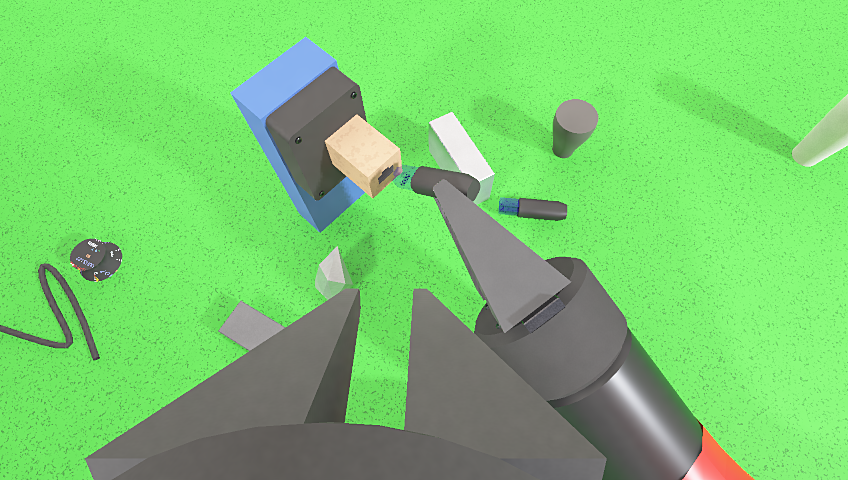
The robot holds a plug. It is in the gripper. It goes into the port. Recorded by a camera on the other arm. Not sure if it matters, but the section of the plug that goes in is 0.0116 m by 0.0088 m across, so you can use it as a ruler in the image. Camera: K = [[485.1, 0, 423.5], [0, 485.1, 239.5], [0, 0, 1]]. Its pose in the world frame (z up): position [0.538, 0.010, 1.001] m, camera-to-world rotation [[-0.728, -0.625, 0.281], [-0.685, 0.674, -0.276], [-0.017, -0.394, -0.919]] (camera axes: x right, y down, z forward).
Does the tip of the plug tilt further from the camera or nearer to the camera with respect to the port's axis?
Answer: Further

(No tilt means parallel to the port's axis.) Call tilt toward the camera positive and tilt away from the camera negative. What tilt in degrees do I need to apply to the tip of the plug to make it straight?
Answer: +24°

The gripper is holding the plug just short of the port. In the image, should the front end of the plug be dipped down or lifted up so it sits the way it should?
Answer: up

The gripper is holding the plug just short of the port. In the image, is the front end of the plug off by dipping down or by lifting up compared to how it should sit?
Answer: down

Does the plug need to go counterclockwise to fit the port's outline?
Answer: No

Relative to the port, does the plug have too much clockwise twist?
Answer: No.

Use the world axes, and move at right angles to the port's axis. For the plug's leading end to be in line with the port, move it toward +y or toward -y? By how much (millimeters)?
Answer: +y, 4.6 mm

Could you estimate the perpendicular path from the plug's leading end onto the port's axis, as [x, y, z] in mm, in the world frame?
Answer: [0.0, 4.6, -0.2]

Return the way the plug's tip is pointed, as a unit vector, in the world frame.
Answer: [0.86, 0.19, -0.48]
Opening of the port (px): [386, 174]
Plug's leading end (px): [399, 175]
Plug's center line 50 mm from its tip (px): [470, 189]
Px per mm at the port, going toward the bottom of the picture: 1.7
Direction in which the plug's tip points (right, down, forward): [-0.75, -0.22, 0.63]
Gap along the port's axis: 6.5 mm
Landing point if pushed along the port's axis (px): [391, 169]
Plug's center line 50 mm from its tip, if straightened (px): [465, 230]
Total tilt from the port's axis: 31°
